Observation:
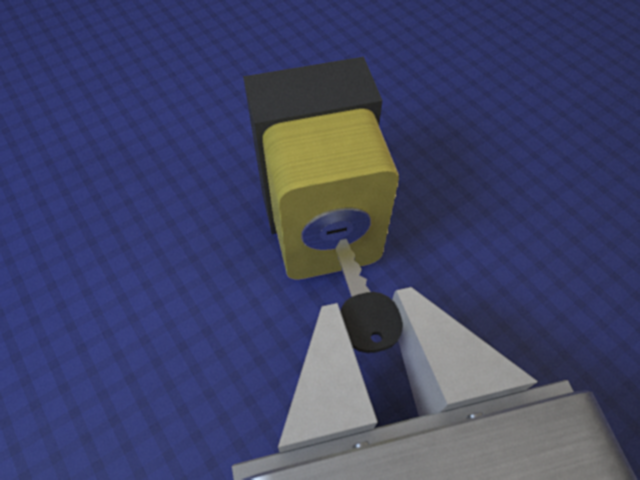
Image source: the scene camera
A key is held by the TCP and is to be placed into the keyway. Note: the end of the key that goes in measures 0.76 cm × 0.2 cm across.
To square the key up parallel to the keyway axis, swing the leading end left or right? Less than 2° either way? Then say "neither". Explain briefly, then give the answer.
Leading end at [343, 240]
30 mm back along its center line: [366, 309]
If it were straight, that would be at [364, 310]
The difference has a component of 1.8 px right
At about 2.79 px/mm, that's 1.8 / 2.79 = 0.6 mm
Its rear end leans asin(0.6 / 30) = 1° that way, so its leading end points left
Final answer: neither

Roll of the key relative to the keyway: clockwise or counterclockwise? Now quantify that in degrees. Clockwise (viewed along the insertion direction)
Clockwise, 1°

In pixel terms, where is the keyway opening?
[336, 230]

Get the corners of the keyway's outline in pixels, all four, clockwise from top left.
[326, 231], [347, 226], [346, 230], [326, 235]

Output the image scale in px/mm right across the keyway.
2.5

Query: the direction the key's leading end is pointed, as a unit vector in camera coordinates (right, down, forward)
[-0.25, -0.81, 0.53]

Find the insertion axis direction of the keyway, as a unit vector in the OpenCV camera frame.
[-0.24, -0.83, 0.50]

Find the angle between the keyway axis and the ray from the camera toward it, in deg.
59°

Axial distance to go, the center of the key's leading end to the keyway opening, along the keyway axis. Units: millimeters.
5.1 mm

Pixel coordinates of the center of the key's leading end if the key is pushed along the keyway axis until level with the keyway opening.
[339, 230]
